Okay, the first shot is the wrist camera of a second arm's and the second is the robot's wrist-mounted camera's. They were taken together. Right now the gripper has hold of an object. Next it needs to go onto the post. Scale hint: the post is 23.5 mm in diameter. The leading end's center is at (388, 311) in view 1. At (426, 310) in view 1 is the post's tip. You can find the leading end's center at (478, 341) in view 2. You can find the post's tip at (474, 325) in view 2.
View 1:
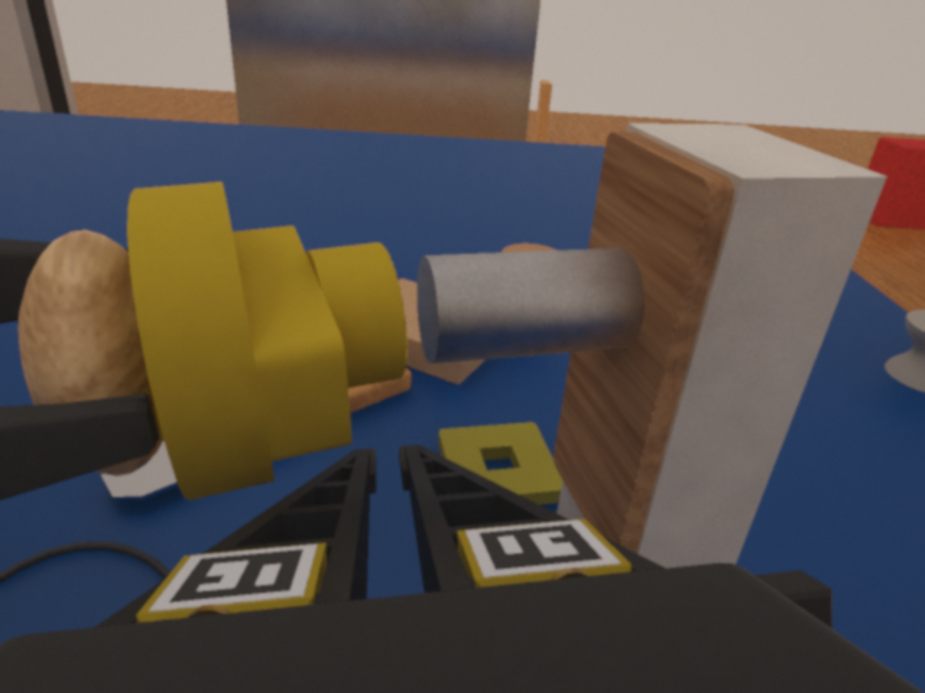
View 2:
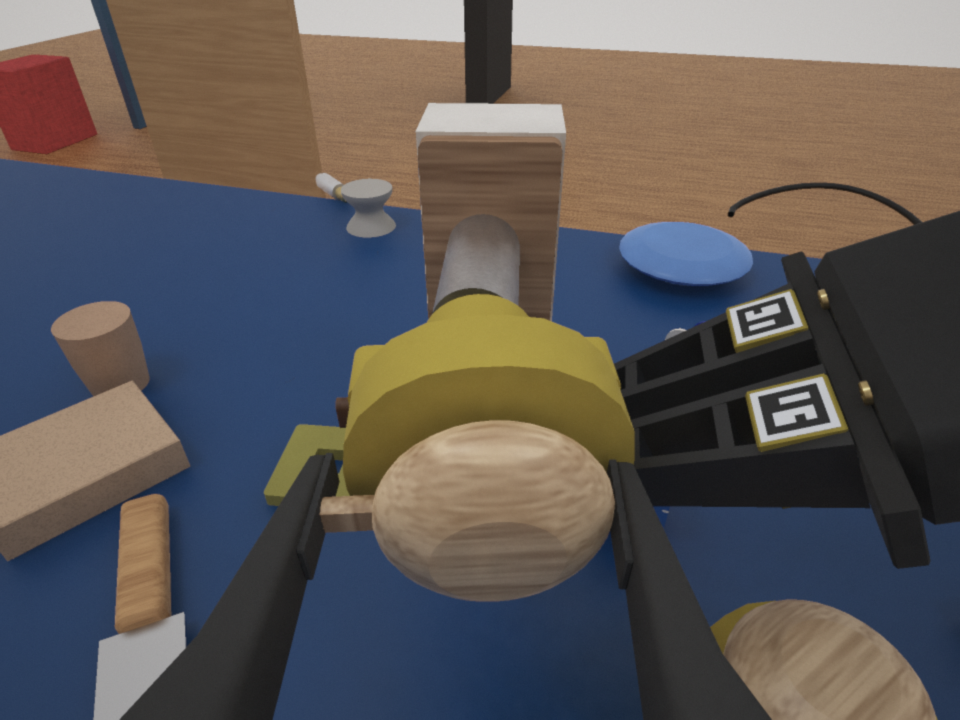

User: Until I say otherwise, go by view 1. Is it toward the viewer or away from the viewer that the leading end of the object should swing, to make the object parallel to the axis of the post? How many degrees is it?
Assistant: Toward, 5°
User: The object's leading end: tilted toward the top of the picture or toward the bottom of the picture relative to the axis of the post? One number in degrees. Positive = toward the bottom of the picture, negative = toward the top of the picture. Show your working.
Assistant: Leading end at (388, 311)
50 mm back along its center line: (129, 350)
If it were straight, that would be at (130, 326)
The difference has a component of 23.3 px toward the bottom of the picture
At about 5.25 px/mm, that's 23.3 / 5.25 = 4.4 mm
Its back end leans asin(4.4 / 50) = 5° that way, so its leading end points toward the top of the picture
Answer: -5
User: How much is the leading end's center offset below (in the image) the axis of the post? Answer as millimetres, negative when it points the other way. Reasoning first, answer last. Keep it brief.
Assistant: Leading end at (388, 311), post at (426, 310)
Gap along the axis ≈ 8.7 mm
Pushed straight on, it lands at (428, 308)
Its miss has a component of 1.1 px toward the top of the picture
Scale that way ≈ 4.63 px/mm
Offset = 1.1 / 4.63 = 0.2 mm
Answer: -0.2
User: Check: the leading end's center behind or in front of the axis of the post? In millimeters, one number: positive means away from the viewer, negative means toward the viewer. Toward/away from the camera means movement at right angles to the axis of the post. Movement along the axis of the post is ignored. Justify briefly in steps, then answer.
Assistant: View 1: leading end at (388, 311), post at (426, 310)
View 2: leading end at (478, 341), post at (474, 325)
Let g be the gap along the axis, d the offset away from view 1's camera, and s the offset downward in view 1
s ≈ -0.2 mm
In view 1 it looks 8.1 mm out along the axis: 0.98 g + 0.19 d = 8.1
In view 2 it looks 1.5 mm across the axis (right is positive): -0.83 d + 0.56 s = 1.5
Solving: g = 8.6 mm, d = -1.9 mm
Answer: -1.9
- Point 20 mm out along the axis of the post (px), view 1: (333, 315)
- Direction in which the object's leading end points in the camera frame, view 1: [0.94, -0.16, 0.31]
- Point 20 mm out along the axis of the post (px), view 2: (469, 371)
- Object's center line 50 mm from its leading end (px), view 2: (492, 498)
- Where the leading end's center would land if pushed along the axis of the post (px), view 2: (480, 322)
